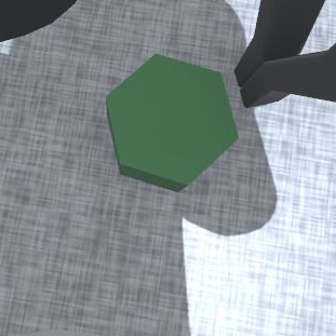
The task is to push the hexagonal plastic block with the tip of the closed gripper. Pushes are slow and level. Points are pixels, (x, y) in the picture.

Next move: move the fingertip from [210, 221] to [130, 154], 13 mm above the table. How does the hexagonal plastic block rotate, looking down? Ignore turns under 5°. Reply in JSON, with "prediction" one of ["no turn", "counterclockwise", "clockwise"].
{"prediction": "clockwise"}
